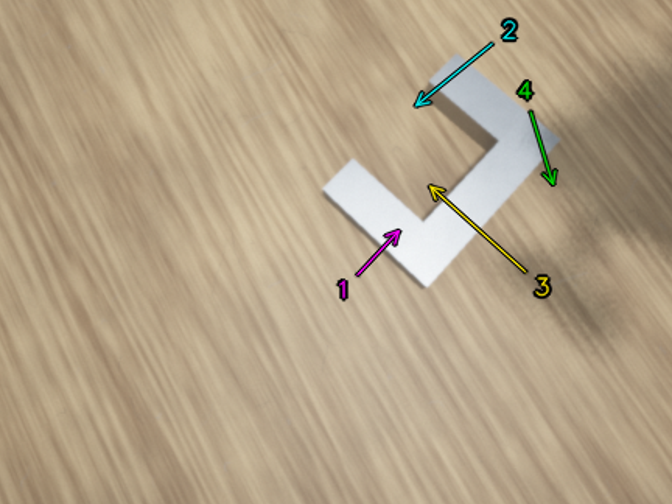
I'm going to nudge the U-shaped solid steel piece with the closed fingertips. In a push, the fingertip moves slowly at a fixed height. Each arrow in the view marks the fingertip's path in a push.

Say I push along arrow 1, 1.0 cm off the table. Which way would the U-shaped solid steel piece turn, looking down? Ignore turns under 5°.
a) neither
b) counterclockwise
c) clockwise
a
